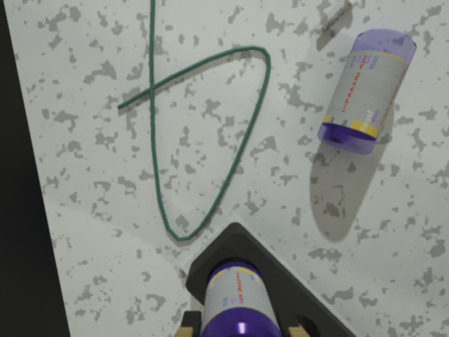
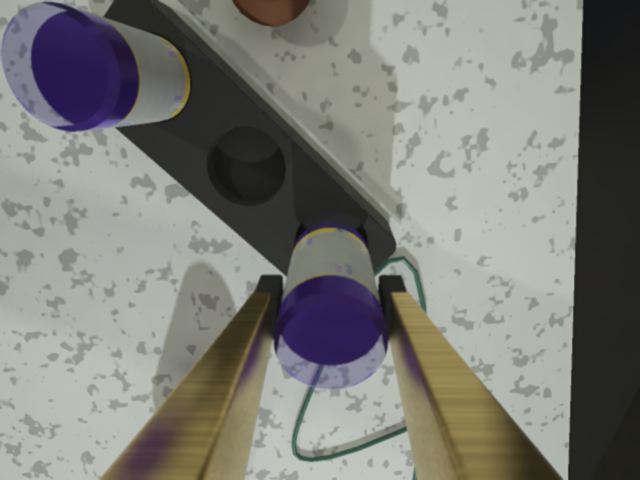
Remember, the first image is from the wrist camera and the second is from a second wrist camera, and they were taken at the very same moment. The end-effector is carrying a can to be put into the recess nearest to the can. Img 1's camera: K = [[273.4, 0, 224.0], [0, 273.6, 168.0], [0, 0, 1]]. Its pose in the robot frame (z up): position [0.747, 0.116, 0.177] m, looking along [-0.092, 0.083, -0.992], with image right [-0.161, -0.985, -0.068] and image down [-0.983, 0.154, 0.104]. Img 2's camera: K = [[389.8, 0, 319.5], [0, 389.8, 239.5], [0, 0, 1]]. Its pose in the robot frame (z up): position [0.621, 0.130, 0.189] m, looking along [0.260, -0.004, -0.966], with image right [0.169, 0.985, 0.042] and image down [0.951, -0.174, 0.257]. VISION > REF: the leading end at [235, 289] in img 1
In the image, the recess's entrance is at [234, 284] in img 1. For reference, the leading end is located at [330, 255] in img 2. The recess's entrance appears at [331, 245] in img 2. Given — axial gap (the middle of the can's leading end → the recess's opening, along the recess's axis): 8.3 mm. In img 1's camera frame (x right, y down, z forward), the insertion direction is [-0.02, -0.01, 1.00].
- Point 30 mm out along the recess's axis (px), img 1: [238, 313]
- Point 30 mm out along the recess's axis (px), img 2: [329, 275]
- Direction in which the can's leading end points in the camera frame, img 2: [0.03, -0.36, 0.93]
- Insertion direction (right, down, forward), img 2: [0.05, -0.34, 0.94]
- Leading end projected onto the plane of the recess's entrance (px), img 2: [330, 248]
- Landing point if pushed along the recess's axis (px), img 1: [234, 282]
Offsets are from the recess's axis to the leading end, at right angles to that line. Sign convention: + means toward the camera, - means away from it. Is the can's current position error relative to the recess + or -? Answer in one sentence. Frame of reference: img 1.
The error is +.
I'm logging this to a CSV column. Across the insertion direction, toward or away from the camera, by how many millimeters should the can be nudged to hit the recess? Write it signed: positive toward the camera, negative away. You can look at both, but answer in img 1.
-1.3
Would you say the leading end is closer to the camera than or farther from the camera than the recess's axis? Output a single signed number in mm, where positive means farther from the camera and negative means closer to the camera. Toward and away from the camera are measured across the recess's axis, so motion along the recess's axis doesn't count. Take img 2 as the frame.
1.3
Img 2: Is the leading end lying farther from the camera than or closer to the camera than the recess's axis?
Farther
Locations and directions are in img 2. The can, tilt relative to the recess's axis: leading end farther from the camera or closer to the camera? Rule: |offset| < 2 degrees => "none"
none
